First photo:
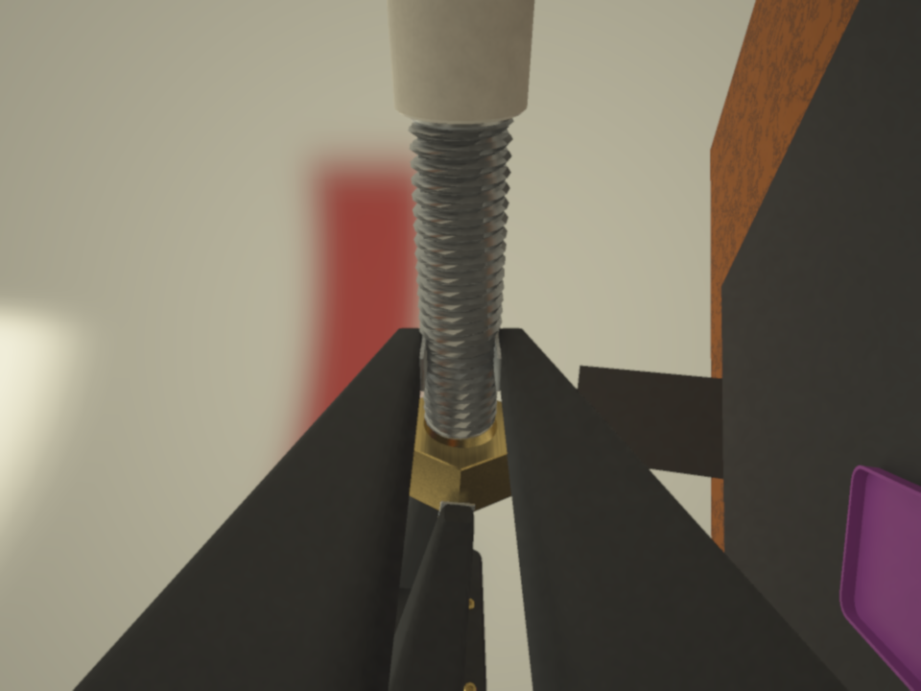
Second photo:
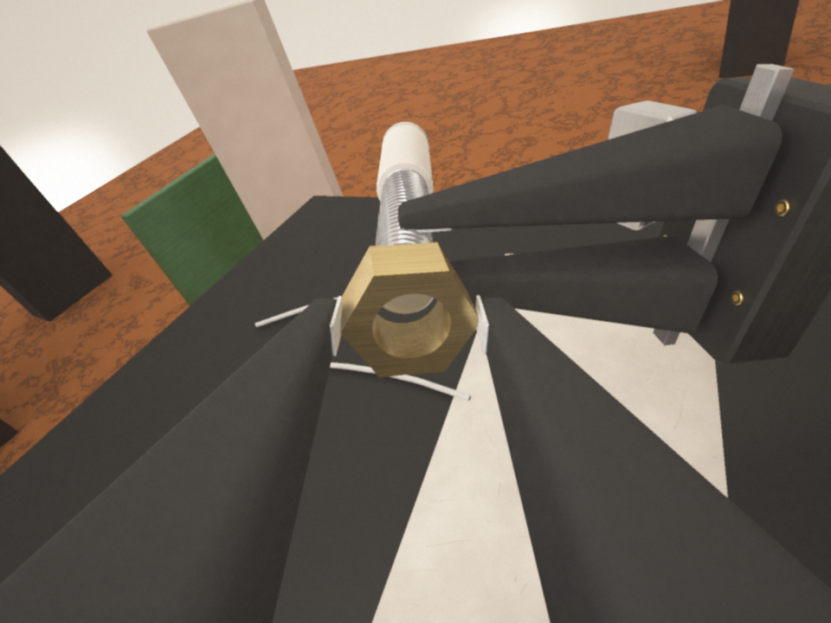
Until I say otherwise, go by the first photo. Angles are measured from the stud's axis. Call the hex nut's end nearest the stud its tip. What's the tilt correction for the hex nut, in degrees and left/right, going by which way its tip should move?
3° left
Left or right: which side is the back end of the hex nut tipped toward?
Left
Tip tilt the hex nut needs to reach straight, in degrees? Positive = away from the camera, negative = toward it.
-7°
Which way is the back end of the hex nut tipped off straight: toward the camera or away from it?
The back end is tipped toward the camera.
